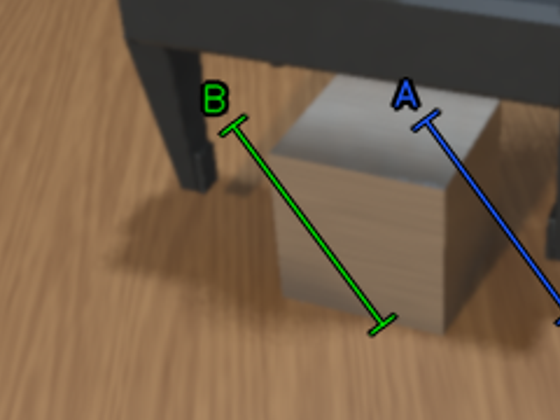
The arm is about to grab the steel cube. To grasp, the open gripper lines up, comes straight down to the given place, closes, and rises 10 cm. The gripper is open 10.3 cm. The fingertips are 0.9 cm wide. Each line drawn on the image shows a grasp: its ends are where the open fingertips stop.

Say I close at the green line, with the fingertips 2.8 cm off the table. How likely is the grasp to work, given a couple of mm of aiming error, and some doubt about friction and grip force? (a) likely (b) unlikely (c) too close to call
b
